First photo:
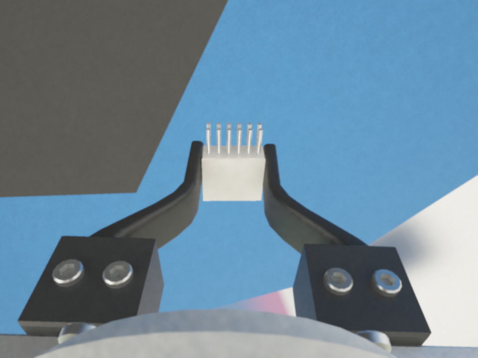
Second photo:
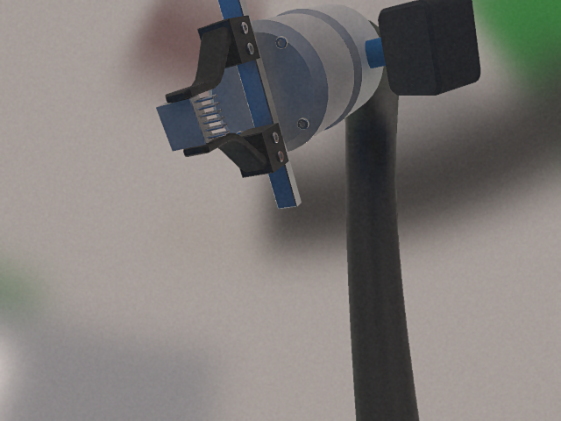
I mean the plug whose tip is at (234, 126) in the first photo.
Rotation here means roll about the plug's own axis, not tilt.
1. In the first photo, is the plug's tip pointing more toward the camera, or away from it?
Toward
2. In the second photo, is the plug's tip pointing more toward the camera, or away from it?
Toward
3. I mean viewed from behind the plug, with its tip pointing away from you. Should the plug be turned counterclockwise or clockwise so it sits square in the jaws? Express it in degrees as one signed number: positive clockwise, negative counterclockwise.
-3
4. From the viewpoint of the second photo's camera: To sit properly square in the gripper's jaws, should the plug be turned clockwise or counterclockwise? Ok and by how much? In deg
Clockwise, 3°
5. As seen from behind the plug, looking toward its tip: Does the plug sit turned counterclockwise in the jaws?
No
